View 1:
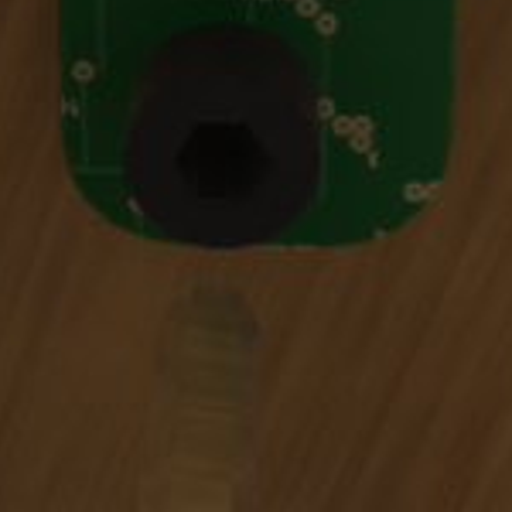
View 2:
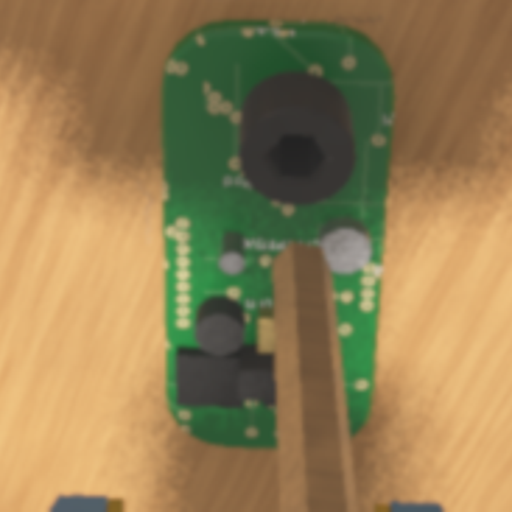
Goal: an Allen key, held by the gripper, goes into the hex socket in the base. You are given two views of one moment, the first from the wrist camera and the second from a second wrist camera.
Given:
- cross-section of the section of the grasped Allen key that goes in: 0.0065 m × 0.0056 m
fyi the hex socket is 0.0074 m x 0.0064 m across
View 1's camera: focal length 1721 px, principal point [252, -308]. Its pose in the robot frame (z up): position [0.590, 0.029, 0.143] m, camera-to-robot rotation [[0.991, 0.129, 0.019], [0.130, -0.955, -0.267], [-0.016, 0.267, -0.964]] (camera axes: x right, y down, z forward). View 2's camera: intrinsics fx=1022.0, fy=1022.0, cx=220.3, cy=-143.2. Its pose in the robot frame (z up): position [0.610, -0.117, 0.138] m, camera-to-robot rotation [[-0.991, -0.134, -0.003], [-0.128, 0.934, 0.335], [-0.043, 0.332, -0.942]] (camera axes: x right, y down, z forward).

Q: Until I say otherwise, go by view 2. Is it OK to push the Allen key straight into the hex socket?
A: No. Roll the Allen key 8.5° counterclockwise, as seen from its rear end. Then push it straight in.
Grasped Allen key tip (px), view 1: [211, 318]
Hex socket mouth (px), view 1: [221, 165]
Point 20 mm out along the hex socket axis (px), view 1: [210, 331]
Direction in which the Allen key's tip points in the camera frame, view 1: [0.03, -0.30, 0.95]
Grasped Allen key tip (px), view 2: [302, 263]
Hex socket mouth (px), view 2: [297, 159]
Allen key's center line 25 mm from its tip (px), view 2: [315, 459]
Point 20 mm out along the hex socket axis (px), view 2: [302, 271]
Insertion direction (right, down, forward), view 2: [0.04, -0.33, 0.94]
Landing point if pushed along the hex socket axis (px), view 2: [297, 159]
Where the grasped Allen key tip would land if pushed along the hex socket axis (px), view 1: [221, 164]
